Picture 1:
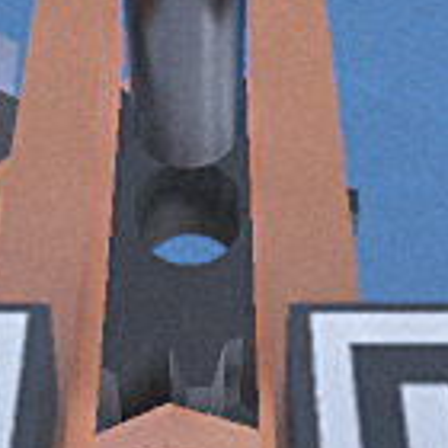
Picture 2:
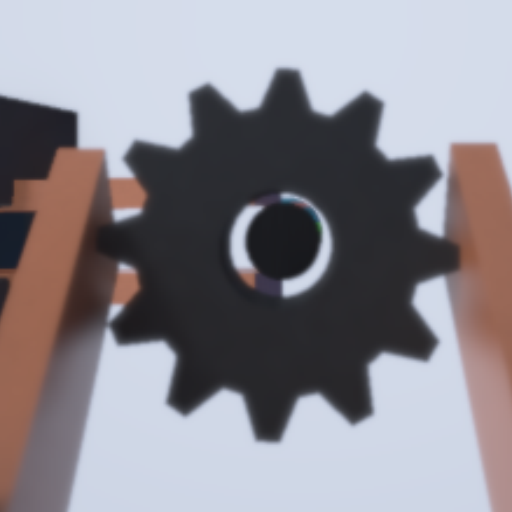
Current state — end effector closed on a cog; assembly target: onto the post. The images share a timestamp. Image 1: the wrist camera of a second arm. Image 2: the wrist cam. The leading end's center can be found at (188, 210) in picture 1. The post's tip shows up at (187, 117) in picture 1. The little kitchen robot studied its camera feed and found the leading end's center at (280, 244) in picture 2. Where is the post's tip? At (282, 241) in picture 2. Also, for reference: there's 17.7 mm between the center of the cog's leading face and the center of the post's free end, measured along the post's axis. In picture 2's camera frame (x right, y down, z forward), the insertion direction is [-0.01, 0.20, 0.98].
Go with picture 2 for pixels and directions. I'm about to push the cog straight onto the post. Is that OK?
Yes. It's lined up and straight, so push it straight on.
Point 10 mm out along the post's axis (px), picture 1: (188, 172)
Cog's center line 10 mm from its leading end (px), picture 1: (189, 255)
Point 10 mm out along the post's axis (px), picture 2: (281, 242)
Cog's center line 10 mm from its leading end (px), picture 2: (279, 246)
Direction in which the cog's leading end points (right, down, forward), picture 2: [-0.01, 0.20, 0.98]
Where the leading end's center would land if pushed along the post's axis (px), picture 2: (282, 241)
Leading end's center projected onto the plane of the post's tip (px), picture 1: (187, 117)
